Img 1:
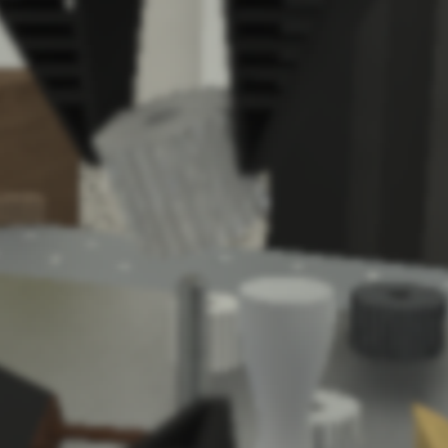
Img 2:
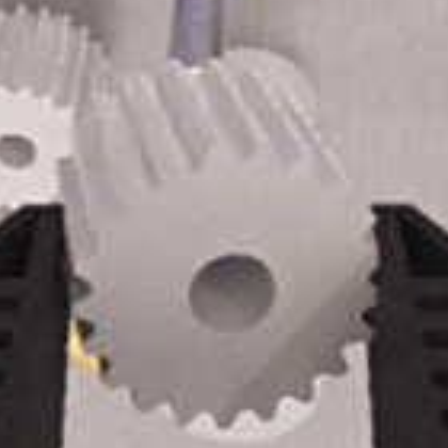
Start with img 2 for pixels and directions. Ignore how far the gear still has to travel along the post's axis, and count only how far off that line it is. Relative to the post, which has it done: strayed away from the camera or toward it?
away
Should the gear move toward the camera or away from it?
toward
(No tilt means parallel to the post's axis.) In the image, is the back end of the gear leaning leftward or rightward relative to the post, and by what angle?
Rightward, 11°
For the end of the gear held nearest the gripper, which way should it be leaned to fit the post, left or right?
left
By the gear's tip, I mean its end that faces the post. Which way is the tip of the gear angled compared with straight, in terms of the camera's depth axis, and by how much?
Away from the camera, 19°
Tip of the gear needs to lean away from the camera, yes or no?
No
